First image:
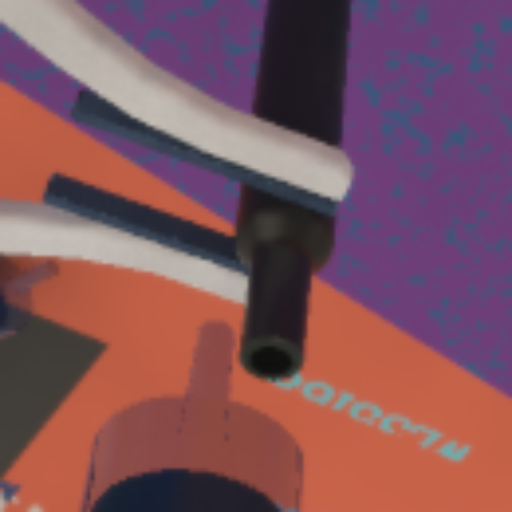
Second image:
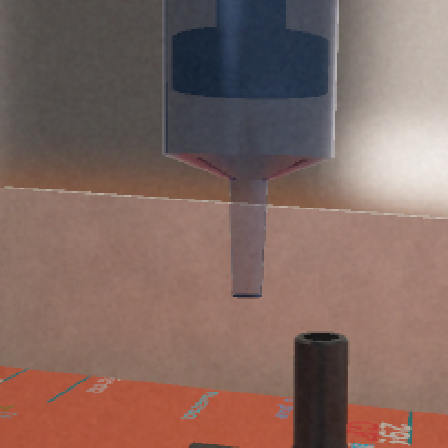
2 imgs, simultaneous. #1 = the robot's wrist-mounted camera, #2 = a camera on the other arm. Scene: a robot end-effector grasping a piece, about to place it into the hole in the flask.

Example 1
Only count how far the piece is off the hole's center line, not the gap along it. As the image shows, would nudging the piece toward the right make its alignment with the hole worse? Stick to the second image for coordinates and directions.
No
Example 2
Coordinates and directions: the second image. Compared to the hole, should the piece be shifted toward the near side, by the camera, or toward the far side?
Toward the far side, 9.5 mm.
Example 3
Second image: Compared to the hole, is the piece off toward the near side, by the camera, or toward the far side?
Toward the near side, 9.5 mm.
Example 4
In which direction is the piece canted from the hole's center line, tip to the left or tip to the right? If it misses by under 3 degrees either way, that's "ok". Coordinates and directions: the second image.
ok
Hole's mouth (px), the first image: (271, 361)
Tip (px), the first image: (216, 331)
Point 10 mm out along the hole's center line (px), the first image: (264, 425)
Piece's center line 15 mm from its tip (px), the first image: (202, 438)
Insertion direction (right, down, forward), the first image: [0.00, -0.68, 0.73]
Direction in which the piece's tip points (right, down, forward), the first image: [0.00, -0.70, 0.71]
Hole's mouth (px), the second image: (321, 336)
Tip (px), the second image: (247, 295)
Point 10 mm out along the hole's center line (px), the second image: (321, 268)
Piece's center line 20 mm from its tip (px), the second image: (249, 141)
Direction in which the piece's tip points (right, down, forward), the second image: [-0.02, 0.99, 0.16]
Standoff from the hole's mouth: 7.5 mm
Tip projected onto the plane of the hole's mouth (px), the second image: (247, 351)
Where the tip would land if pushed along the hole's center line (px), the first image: (223, 284)
